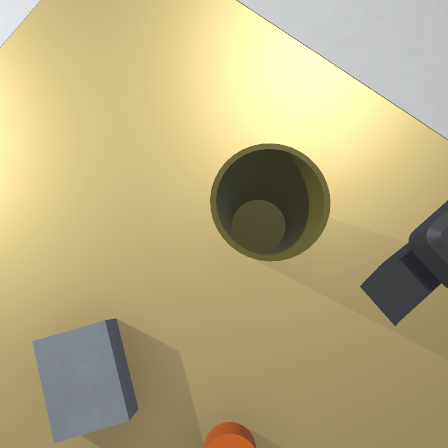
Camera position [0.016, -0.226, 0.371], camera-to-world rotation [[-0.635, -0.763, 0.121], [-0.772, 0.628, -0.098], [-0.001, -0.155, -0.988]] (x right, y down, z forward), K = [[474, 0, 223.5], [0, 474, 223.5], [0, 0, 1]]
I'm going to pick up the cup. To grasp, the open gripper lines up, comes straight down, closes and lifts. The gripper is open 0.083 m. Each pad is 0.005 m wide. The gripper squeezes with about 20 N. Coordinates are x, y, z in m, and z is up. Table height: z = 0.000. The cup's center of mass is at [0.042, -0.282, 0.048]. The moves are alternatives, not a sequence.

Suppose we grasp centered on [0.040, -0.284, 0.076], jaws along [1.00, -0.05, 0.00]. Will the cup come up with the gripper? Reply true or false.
true

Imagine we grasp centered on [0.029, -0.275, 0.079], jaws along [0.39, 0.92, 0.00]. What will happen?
It's held firmly, and lifts cleanly.

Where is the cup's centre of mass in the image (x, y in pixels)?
[263, 216]

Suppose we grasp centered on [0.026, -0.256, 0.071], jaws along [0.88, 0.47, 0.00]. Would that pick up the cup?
No.

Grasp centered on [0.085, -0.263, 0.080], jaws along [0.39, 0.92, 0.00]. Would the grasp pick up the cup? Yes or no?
No

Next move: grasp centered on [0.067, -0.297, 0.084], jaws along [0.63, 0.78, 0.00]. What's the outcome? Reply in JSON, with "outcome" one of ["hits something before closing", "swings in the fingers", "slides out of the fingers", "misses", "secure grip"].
{"outcome": "slides out of the fingers"}

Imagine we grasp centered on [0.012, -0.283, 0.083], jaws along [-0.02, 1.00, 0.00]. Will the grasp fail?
Yes

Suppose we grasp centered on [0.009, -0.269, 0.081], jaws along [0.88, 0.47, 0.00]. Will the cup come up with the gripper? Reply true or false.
false

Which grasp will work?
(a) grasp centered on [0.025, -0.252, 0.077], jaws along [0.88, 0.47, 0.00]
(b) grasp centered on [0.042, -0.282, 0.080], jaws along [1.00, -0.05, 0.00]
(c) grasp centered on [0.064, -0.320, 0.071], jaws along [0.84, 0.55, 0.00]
(b)
